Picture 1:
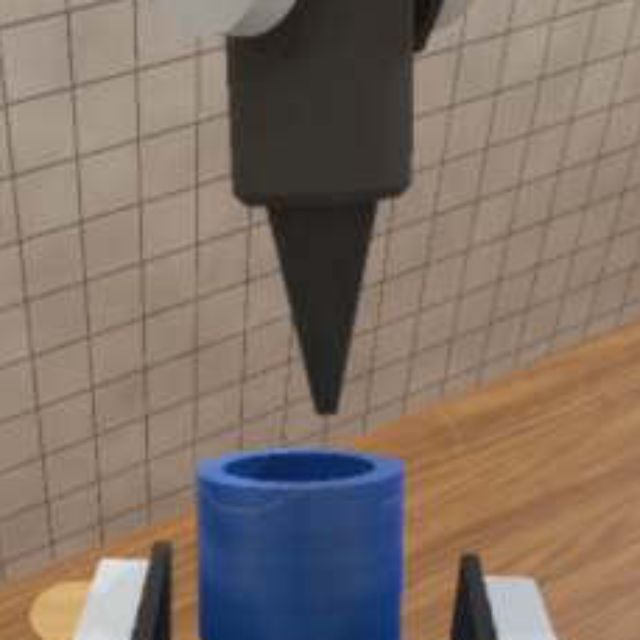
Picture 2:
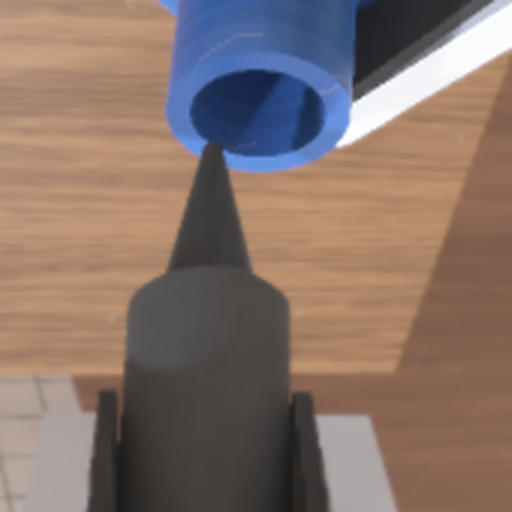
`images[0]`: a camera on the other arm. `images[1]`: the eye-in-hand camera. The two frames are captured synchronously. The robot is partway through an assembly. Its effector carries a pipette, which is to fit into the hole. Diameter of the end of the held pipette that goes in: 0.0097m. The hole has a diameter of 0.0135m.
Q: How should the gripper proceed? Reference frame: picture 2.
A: Tilt the pipette's rear end 3.2° to the left, pivoting on its tip. Shift the pipette 4 mm to the right. Then slide it straight in.
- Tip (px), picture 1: (326, 413)
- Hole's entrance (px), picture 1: (298, 466)
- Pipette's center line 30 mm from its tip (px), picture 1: (318, 50)
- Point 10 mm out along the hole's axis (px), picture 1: (297, 352)
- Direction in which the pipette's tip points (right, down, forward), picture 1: [0.06, 0.94, 0.34]
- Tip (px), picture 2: (212, 148)
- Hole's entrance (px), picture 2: (257, 115)
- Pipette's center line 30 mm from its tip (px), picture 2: (205, 416)
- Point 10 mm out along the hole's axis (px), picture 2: (250, 197)
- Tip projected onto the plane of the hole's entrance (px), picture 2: (216, 114)
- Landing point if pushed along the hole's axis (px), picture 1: (326, 459)
